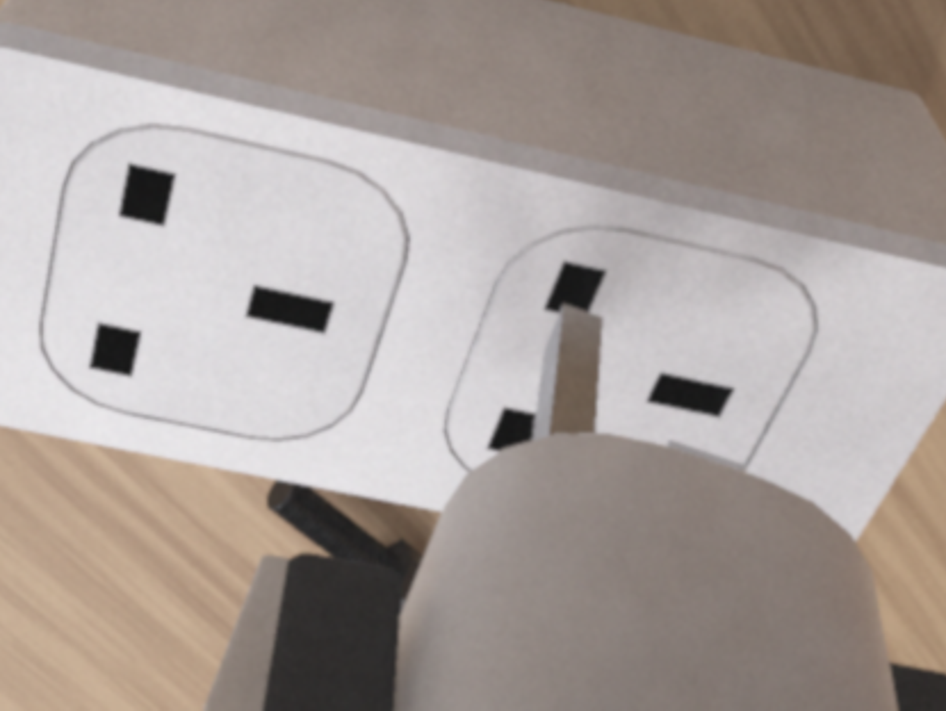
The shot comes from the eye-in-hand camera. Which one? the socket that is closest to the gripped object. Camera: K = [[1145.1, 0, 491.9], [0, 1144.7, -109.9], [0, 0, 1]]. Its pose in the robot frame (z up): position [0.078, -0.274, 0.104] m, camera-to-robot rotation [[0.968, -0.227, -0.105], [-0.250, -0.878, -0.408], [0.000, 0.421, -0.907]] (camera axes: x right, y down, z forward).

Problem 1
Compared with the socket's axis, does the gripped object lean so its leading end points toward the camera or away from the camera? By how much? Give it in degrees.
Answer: Away, 3 degrees
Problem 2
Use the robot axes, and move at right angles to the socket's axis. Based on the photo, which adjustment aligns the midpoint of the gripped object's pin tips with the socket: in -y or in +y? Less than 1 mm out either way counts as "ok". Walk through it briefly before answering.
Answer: Move right ≈ 0.4 mm, along [0.99, -0.11, 0.00]
Move away from the camera ≈ 3.6 mm, along [-0.11, -0.99, 0.00]
y: 0.4 × -0.11 + 3.6 × -0.99 = -3.6 mm
Answer: -y
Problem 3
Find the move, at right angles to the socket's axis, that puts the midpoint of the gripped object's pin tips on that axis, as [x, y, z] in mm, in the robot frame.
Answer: [0.0, -3.6, 0.0]
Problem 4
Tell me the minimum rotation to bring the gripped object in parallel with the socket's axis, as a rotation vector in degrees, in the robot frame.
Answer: [4, 7, 0]
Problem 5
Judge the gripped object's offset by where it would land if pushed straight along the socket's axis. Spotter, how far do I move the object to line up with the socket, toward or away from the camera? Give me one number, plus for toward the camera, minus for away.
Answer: -3.6 mm
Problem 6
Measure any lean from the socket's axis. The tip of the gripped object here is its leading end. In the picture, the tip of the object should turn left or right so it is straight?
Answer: left
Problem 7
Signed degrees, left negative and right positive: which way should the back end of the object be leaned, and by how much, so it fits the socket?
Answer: +7°
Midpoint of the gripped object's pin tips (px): (629, 437)
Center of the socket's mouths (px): (626, 381)
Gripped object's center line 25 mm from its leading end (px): (621, 690)
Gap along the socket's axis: 10.1 mm
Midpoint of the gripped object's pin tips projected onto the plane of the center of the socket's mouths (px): (619, 358)
